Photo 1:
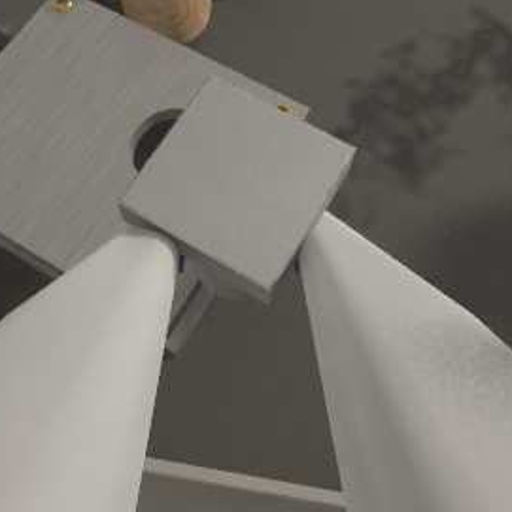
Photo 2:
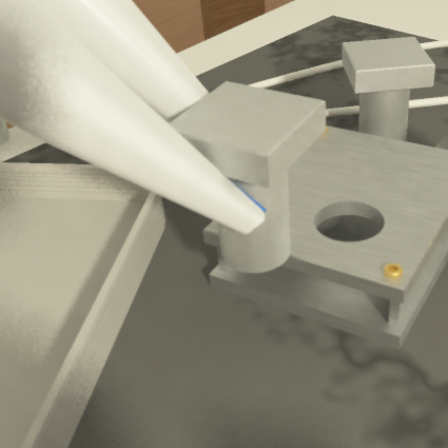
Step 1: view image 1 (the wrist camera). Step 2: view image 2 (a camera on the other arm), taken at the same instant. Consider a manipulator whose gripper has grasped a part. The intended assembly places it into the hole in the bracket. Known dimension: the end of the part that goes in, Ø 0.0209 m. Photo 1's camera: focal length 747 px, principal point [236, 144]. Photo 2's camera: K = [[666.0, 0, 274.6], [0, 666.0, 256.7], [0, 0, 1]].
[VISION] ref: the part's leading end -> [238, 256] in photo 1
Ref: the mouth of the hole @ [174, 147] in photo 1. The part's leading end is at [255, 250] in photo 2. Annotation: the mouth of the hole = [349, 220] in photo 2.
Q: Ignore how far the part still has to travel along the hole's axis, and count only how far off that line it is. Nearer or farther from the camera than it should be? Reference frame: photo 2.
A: nearer

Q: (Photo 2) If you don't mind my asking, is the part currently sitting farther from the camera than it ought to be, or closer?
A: closer

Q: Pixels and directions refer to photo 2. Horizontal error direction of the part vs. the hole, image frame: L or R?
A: L
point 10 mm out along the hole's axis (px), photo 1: [170, 128]
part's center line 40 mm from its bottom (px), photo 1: [238, 185]
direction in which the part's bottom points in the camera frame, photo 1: [0.00, 0.46, 0.89]
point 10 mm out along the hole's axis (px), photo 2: [349, 194]
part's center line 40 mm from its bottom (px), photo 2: [246, 131]
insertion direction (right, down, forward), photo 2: [0.05, 0.79, 0.62]
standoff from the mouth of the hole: 2.9 mm
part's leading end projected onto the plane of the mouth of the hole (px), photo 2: [256, 258]
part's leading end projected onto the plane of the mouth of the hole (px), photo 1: [239, 260]

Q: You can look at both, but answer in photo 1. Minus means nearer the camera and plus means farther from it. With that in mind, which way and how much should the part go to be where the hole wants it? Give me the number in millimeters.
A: +32.3 mm

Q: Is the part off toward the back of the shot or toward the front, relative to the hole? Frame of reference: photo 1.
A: Toward the front
